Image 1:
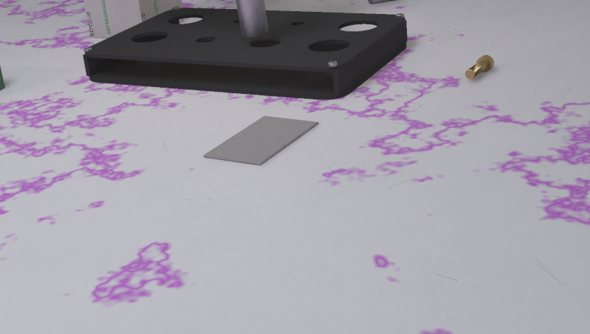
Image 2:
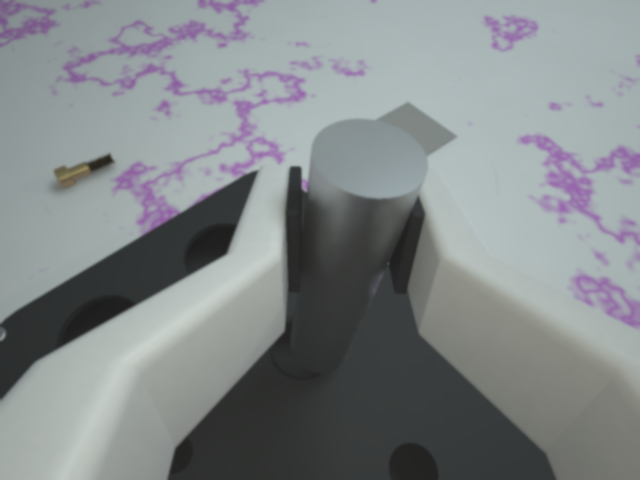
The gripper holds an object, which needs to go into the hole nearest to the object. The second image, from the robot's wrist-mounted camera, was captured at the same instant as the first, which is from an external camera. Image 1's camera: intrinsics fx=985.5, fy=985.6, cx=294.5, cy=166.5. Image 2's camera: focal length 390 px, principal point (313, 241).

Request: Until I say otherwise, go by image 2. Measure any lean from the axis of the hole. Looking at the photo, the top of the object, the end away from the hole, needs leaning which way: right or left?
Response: left
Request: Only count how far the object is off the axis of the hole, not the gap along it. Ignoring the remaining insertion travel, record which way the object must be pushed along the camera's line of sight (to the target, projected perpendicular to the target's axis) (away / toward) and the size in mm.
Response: Away, 2 mm
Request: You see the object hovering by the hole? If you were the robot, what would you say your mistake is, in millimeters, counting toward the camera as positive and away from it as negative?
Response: +2 mm
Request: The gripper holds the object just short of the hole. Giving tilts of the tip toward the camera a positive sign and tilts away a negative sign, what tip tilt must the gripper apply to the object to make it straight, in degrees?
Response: -3°
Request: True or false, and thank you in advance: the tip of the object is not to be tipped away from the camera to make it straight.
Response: False
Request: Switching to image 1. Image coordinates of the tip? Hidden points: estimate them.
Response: (255, 31)
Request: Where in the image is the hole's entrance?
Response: (265, 42)
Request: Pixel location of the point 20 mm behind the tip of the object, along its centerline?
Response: (250, 1)
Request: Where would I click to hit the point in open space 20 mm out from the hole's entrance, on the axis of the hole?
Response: (262, 11)
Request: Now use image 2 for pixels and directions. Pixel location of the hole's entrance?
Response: (302, 345)
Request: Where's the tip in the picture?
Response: (320, 343)
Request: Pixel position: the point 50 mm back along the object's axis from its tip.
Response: (348, 237)
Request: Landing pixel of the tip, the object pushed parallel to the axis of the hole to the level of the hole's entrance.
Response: (319, 351)
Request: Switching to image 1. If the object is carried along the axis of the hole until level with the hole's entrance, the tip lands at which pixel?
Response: (256, 43)
